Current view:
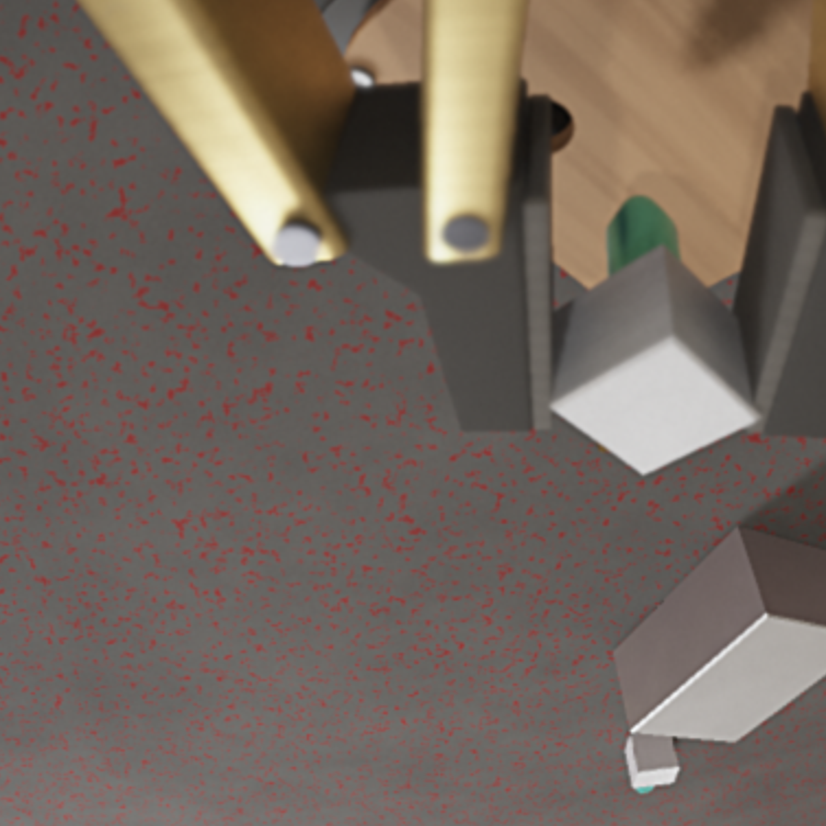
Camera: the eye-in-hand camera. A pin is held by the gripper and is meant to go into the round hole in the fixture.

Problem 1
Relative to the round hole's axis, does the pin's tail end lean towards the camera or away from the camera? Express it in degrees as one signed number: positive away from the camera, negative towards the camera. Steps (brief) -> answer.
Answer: Tip at [639, 209]
30 mm back along its center line: [652, 356]
If it were straight, that would be at [651, 364]
The difference has a component of 7.5 px towards the camera
At about 5.39 px/mm, that's 7.5 / 5.39 = 1.4 mm
Its tail end leans asin(1.4 / 30) = 3° that way, so its tip points away from the camera
Answer: -3

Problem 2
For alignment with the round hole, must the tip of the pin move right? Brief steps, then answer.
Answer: Tip at [639, 209], round hole at [535, 127]
Gap along the axis ≈ 17.4 mm
Pushed straight in, it lands at [632, 142]
Its miss has a component of 96.6 px right
Scale that way ≈ 6.58 px/mm
Offset = 96.6 / 6.58 = 14.7 mm
Answer: no

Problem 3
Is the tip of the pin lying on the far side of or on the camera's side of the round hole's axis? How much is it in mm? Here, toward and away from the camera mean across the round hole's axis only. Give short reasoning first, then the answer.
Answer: Tip at [639, 209], round hole at [535, 127]
Gap along the axis ≈ 17.4 mm
Pushed straight in, it lands at [632, 142]
Its miss has a component of 17.1 px away from the camera
Scale that way ≈ 5.1 px/mm
Offset = 17.1 / 5.1 = 3.4 mm
Answer: 3.4 mm to the far side

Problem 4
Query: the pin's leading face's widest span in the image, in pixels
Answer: 38

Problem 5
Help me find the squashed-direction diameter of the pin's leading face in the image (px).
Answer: 29

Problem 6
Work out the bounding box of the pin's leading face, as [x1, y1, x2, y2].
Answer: [619, 194, 658, 224]

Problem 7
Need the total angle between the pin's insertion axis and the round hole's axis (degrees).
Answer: 3
